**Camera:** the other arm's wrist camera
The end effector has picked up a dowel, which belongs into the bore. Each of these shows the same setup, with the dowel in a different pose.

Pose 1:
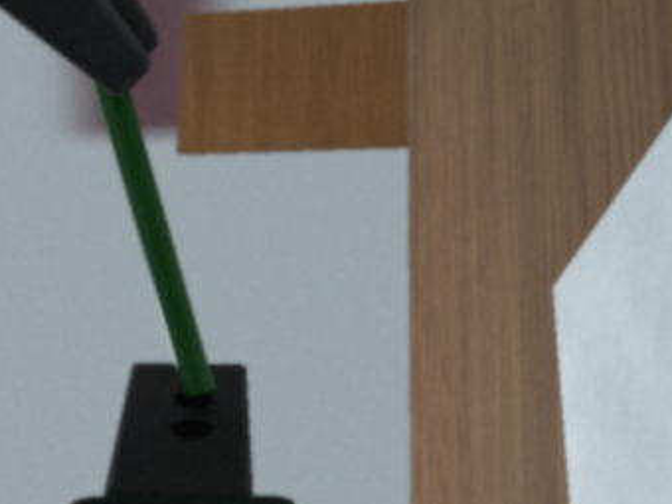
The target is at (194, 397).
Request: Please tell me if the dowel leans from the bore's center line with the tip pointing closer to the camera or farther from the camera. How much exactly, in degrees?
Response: 22° closer

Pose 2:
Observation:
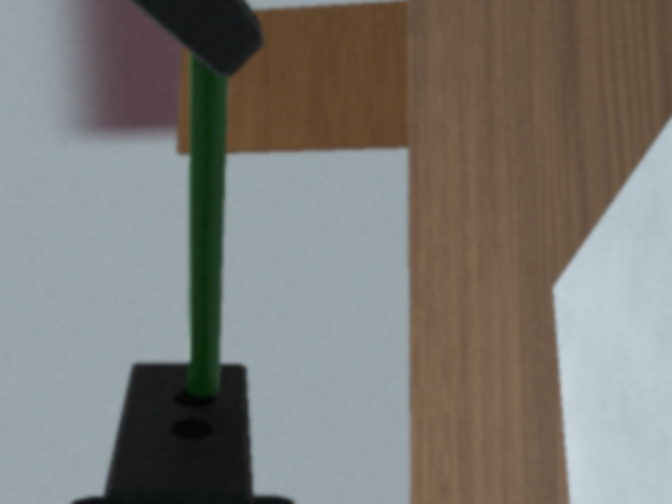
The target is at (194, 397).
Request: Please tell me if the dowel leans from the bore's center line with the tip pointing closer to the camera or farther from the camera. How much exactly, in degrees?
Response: 3° farther

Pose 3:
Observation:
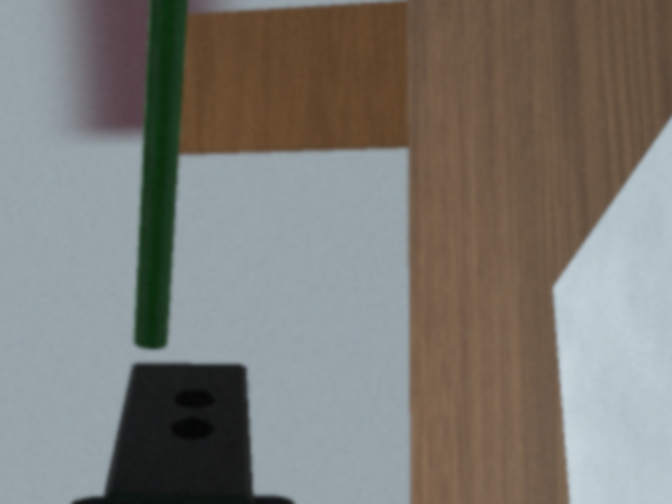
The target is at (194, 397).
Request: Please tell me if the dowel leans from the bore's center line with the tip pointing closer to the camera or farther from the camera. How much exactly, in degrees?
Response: 12° closer

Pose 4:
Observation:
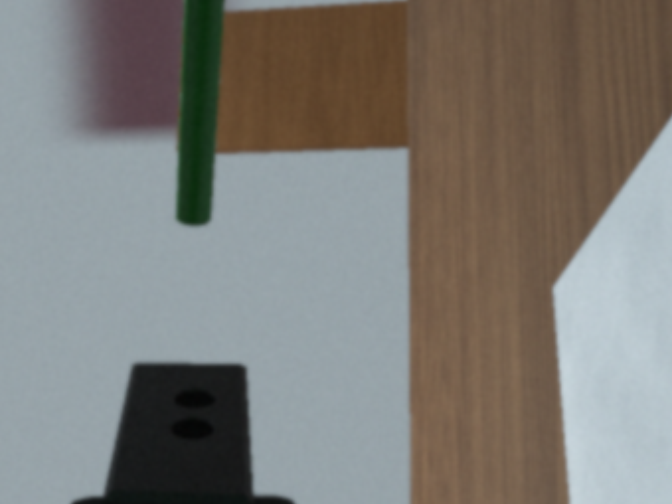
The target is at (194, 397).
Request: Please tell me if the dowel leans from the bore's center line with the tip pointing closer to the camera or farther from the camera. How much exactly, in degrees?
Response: 2° farther
